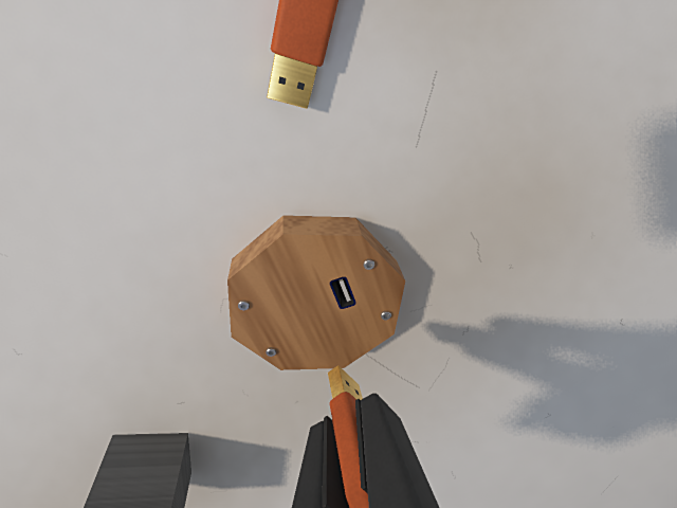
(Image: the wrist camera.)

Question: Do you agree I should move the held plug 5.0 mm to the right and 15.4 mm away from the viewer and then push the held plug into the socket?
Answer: No. That move goes the wrong way. Swing the held plug's tail end 3° to the left and 5° away from the viewer, pivoting on its tip. Twist it 18° clockwise, as seen from its tail end. Shift the held plug 5.0 mm to the right and 15.4 mm toward the viewer. Then guide it straight in.
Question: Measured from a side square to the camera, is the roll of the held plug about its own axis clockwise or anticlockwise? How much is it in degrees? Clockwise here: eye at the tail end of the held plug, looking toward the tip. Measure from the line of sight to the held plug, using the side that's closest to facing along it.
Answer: 26° anticlockwise
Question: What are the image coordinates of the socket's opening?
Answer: (343, 293)
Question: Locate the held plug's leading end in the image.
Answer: (343, 378)
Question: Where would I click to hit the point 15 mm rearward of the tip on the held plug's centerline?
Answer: (352, 415)
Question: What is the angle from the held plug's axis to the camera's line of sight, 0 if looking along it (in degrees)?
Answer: 45
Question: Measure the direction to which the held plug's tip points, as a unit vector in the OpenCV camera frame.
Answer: [-0.17, -0.44, 0.88]
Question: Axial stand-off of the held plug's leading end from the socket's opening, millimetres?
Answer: 24.4 mm
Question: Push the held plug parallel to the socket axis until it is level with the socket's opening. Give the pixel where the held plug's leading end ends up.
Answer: (335, 327)
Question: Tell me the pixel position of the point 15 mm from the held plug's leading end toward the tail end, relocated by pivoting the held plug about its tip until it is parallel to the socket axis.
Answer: (349, 418)
